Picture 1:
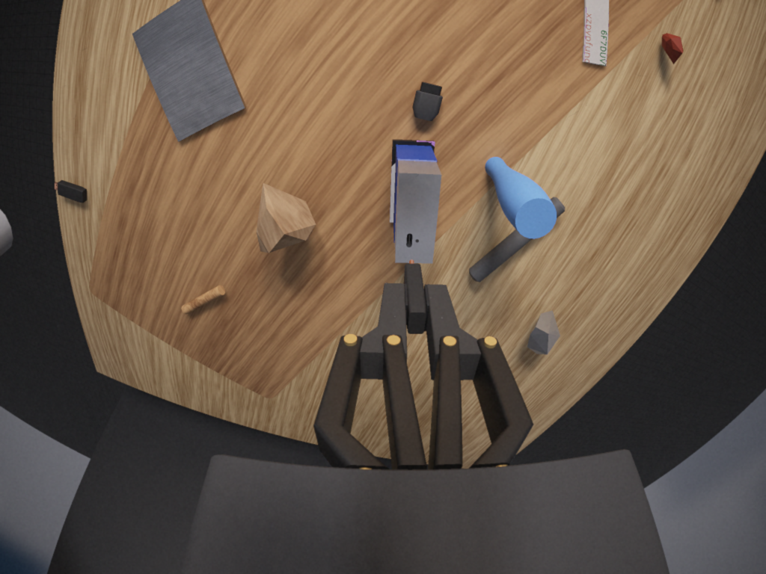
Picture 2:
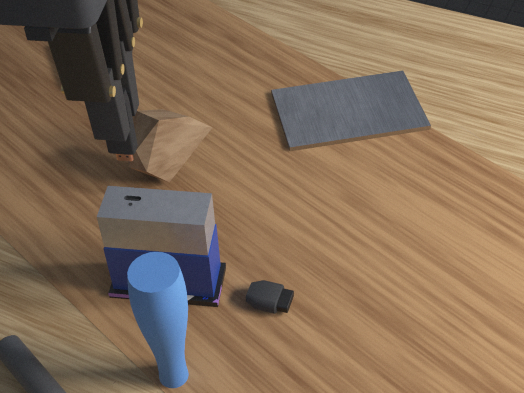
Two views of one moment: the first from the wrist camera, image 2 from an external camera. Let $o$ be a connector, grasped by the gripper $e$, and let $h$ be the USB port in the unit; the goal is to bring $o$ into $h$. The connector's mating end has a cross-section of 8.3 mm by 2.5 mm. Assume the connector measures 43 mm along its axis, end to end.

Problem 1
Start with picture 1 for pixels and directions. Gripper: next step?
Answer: It's lined up and straight, so slide it straight in.
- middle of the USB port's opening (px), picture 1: (409, 240)
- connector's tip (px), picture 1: (411, 266)
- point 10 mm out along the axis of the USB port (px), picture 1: (410, 249)
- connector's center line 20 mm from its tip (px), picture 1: (413, 290)
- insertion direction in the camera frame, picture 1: [0.01, -0.59, 0.81]
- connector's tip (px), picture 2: (125, 159)
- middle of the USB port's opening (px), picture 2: (132, 198)
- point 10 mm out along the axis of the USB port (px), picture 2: (129, 184)
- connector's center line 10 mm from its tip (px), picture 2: (122, 144)
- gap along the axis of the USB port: 0.0271 m
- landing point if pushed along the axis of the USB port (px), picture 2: (133, 197)
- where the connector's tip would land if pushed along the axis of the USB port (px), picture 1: (408, 240)
